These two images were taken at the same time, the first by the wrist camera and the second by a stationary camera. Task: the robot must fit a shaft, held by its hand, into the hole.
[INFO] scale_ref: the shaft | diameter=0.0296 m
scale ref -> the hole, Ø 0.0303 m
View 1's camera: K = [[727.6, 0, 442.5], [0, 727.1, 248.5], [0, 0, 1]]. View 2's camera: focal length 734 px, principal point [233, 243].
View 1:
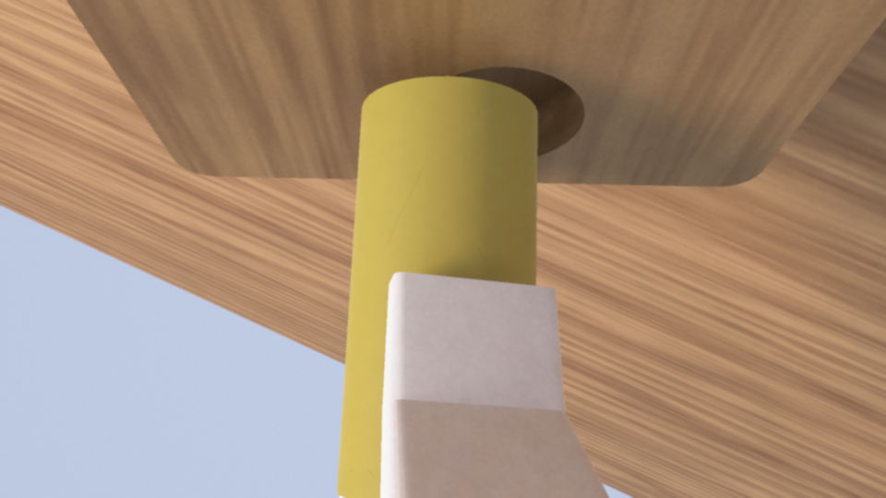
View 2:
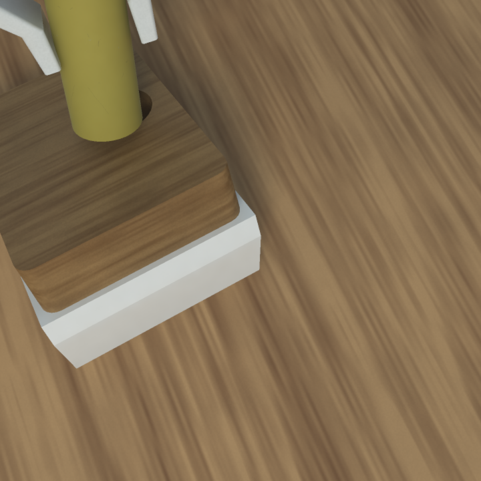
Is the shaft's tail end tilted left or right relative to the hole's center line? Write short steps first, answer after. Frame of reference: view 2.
Leading end at [107, 120]
50 mm back along its center line: [87, 9]
If it were straight, that would be at [63, 16]
The difference has a component of 24.7 px right
At about 2.69 px/mm, that's 24.7 / 2.69 = 9.2 mm
Its tail end leans asin(9.2 / 50) = 11° that way, so its leading end points left
Answer: right

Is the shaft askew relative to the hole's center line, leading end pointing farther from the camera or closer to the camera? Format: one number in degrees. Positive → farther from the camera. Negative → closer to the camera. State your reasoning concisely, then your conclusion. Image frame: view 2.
If it were straight, the shaft would be seen about 55° from end-on
It's seen about 56° from end-on
Its tail end leans 56 - 55 = 1° farther from the camera, so its leading end points closer to the camera
Answer: -1

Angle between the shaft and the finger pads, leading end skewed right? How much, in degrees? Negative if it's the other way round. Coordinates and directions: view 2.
-10

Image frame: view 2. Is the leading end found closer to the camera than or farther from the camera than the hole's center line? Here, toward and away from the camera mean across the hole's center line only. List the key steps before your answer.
View 2: leading end at [107, 120], hole at [118, 111]
View 1: leading end at [449, 116], hole at [499, 119]
Let g be the gap along the axis, d the offset away from view 2's camera, and s the offset to the right in view 2
s ≈ -6.1 mm
In view 2 it looks -2.0 mm out along the axis: 0.82 g + 0.57 d + 0.01 s = -2.0
In view 1 it looks -8.5 mm across the axis (right is positive): 0.98 d - 0.2 s = -8.5
Solving: g = 4.5 mm, d = -9.9 mm
Answer: closer

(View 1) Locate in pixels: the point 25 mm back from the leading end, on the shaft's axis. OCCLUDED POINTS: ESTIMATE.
[444, 260]

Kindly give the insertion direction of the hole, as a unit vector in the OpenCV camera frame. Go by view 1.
[0.03, -0.92, 0.40]

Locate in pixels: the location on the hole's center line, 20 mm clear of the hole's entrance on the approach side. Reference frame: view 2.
[103, 73]

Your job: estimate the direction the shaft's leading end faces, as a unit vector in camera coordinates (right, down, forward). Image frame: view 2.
[0.03, 0.72, 0.69]

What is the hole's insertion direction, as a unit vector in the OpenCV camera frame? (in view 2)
[0.20, 0.65, 0.73]

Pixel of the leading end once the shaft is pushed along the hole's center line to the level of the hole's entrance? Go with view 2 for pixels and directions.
[110, 128]

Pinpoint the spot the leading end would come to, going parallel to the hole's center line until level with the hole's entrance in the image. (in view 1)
[450, 94]
